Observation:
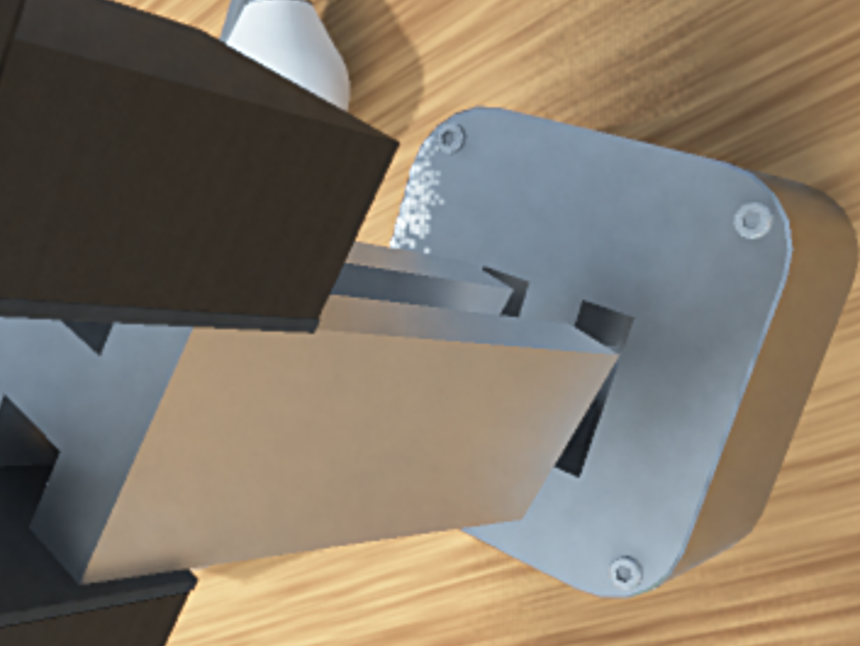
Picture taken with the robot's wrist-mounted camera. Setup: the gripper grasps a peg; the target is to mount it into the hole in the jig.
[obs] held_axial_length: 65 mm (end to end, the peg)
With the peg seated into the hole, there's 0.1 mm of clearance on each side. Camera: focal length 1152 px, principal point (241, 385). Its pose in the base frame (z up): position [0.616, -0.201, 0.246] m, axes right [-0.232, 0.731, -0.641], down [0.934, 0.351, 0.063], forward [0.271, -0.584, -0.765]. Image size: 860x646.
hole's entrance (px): (530, 369)
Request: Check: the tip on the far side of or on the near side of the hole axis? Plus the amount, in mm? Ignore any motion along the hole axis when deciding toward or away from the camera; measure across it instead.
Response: 5.4 mm to the near side
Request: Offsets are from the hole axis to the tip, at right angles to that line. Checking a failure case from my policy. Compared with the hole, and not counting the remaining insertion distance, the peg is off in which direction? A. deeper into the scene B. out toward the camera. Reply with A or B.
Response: B
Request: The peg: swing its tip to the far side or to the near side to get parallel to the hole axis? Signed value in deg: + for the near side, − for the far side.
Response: -1
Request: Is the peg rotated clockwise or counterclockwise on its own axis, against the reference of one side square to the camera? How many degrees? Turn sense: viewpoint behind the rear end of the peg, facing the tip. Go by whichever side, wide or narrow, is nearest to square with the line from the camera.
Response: 30° clockwise
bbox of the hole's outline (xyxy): [439, 271, 633, 471]
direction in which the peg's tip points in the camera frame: [0.67, 0.02, 0.75]
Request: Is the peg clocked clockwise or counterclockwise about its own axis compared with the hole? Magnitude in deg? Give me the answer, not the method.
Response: 11° clockwise
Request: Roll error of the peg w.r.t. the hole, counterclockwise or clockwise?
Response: clockwise
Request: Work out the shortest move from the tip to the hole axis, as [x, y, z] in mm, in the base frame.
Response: [0.9, -5.6, 0.0]
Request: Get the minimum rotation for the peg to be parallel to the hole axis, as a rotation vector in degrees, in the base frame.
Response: [-3, 4, 0]
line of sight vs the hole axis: 26°
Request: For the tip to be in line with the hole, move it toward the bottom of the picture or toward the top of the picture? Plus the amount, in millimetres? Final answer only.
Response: 1.7 mm up
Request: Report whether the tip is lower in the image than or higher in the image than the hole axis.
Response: lower
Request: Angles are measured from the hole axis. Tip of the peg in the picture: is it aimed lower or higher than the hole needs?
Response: lower
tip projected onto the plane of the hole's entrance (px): (570, 377)
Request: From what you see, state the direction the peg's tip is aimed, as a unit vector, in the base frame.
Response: [0.06, 0.06, -1.00]
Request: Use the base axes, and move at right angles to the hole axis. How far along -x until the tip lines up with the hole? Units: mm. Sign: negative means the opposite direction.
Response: -0.9
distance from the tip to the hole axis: 5.7 mm
